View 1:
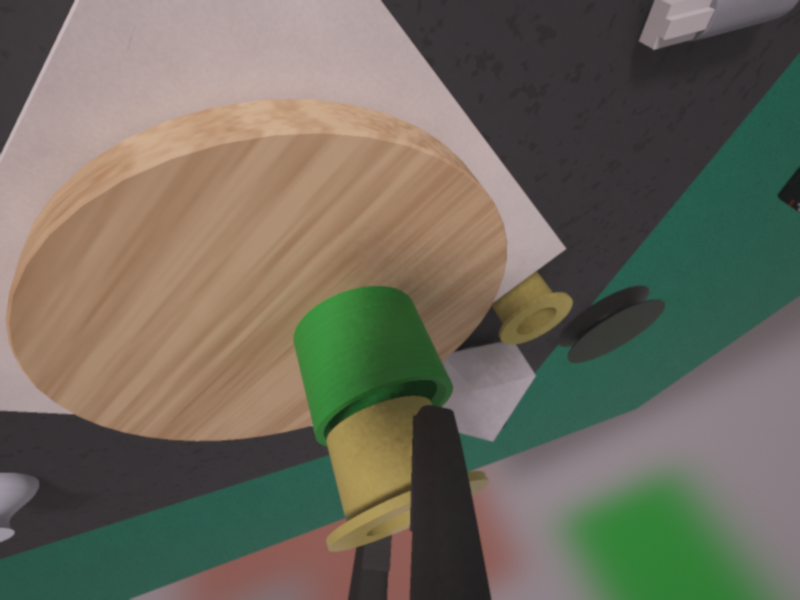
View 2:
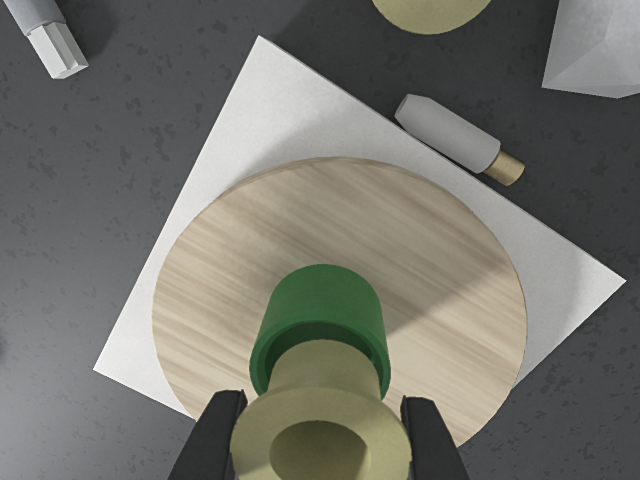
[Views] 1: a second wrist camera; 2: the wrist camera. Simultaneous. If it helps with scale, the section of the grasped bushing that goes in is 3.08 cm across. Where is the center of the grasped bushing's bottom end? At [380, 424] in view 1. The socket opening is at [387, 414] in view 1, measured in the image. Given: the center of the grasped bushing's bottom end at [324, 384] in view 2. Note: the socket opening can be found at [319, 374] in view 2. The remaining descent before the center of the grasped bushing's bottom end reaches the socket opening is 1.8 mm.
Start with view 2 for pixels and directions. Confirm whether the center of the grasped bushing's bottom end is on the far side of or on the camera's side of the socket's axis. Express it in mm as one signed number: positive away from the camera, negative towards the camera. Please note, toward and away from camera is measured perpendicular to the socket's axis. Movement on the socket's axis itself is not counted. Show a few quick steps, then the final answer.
View 2: leading end at [324, 384], socket at [319, 374]
View 1: leading end at [380, 424], socket at [387, 414]
Let g be the gap along the axis, d the offset away from view 2's camera, and s the offset to the right in view 2
s ≈ 1.7 mm
In view 2 it looks 2.7 mm out along the axis: 0.65 g + 0.76 d - 0.01 s = 2.7
In view 1 it looks 1.9 mm out along the axis: 0.94 g - 0.15 d + 0.3 s = 1.9
Solving: g = 1.8 mm, d = 2.0 mm
Answer: 2.0
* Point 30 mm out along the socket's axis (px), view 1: [428, 529]
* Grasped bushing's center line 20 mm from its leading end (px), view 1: [405, 498]
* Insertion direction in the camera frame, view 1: [-0.34, -0.75, 0.56]
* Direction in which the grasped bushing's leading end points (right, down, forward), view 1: [-0.34, -0.75, 0.56]
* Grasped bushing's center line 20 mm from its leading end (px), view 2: [320, 443]
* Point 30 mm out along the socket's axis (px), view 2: [311, 467]
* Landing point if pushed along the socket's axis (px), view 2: [324, 380]
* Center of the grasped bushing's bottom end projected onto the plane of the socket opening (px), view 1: [378, 418]
